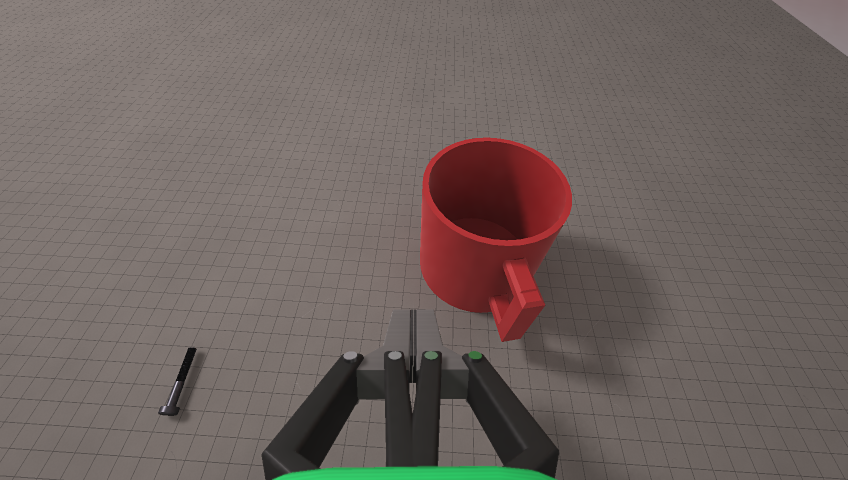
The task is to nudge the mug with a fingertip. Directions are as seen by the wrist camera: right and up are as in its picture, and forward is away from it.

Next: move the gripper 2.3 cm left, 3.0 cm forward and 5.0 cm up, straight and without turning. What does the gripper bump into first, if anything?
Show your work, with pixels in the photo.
Path of the gripper's tip: [413, 321] to [371, 215]
Height above the table: 7.3 cm to 7.8 cm
Nothing is in the way.
Answer: Nothing
